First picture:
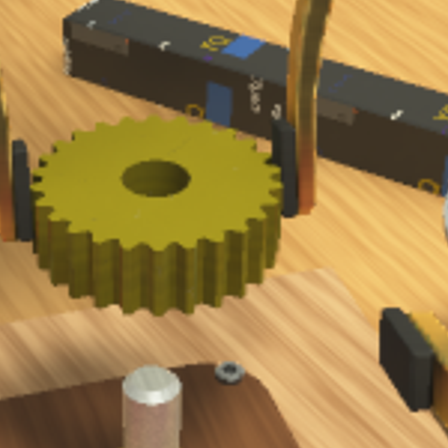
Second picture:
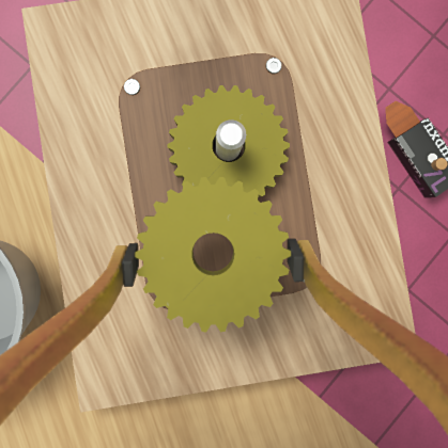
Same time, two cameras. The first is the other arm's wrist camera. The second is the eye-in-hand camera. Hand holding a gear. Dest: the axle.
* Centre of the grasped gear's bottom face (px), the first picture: (155, 242)
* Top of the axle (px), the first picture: (151, 378)
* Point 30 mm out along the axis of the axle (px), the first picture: (151, 200)
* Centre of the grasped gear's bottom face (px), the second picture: (213, 251)
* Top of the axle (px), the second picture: (231, 134)
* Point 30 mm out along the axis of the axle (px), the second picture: (235, 118)
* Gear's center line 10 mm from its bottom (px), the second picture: (213, 253)
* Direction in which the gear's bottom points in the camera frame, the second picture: [-0.03, 0.05, 1.00]
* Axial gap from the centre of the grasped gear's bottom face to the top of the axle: 1 mm
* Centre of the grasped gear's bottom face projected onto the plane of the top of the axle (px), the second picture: (213, 251)
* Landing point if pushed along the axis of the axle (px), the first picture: (155, 248)
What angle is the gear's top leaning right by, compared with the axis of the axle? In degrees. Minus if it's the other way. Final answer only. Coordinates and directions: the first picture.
0
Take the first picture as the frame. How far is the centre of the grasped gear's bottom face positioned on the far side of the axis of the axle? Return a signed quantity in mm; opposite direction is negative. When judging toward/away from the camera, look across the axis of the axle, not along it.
32
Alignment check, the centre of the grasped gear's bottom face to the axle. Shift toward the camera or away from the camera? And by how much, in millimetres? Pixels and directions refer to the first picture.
Toward, 32 mm
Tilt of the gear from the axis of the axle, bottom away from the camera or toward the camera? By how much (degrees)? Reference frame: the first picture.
0°
